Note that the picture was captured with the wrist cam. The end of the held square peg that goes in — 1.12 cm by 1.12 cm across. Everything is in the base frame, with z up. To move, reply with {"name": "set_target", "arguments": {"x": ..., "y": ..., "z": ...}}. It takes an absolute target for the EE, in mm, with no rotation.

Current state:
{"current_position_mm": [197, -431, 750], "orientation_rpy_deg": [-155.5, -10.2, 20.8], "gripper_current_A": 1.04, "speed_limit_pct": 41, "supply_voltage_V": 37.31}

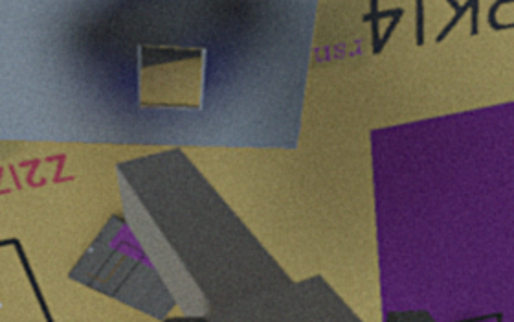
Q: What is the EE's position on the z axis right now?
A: 750
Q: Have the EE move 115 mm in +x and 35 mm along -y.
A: {"name": "set_target", "arguments": {"x": 312, "y": -466, "z": 750}}
